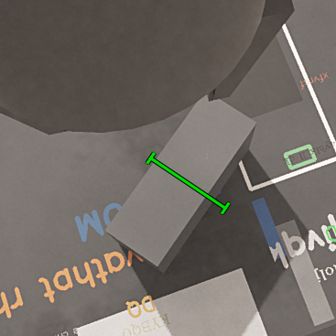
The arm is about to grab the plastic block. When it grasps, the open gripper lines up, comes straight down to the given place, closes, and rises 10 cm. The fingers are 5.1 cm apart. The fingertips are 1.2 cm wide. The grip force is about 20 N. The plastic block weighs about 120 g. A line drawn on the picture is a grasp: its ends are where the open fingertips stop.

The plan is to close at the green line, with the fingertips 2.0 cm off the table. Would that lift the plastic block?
Yes.
